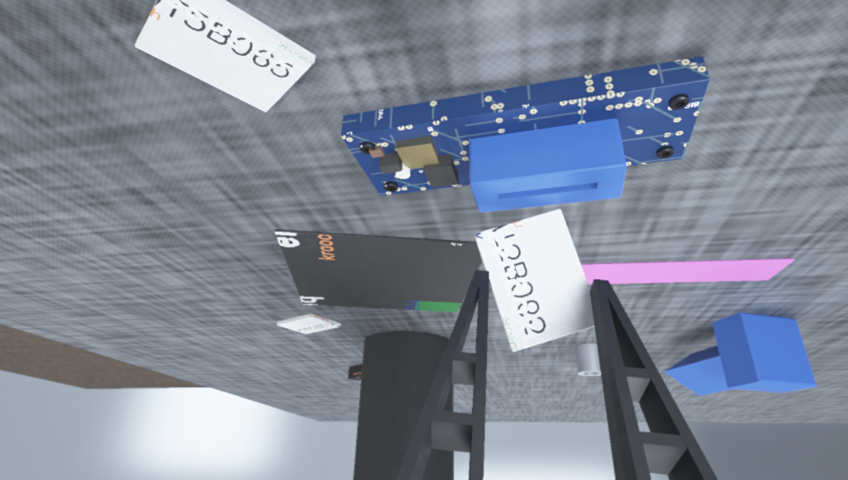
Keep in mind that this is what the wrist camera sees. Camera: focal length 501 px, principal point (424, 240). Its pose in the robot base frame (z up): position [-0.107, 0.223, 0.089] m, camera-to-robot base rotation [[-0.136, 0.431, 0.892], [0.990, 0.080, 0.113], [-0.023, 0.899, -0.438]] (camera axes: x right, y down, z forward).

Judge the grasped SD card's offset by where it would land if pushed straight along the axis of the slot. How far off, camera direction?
8.0 mm too far from the camera.
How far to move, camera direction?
8.0 mm toward the camera.
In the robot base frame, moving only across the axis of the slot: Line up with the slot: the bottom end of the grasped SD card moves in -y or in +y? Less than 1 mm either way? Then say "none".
+y
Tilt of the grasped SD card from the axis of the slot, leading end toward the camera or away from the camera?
Toward
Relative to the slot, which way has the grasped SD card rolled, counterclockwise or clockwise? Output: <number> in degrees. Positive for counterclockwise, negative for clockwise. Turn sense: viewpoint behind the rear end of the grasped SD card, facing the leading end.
-12.5
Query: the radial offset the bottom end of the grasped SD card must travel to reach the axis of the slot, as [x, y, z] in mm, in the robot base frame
[-10.4, 4.8, 0.0]
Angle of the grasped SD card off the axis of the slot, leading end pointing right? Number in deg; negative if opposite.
-14.1
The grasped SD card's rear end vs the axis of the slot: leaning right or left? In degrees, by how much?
14.1 degrees right
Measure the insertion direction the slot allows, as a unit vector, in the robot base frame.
[0.00, 0.00, -1.00]
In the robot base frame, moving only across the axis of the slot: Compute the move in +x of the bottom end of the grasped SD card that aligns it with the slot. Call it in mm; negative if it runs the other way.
-10.4
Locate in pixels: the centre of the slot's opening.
(546, 191)
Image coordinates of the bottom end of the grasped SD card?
(517, 221)
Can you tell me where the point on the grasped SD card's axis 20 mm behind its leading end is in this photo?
(541, 293)
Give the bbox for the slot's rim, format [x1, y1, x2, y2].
[497, 182, 597, 199]
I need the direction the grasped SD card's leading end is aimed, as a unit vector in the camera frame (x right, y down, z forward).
[-0.29, -0.94, 0.19]
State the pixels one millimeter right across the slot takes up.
4.0
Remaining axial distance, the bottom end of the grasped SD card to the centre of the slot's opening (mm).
3.9 mm
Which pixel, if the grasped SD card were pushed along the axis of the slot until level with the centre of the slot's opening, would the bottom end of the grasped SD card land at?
(516, 209)
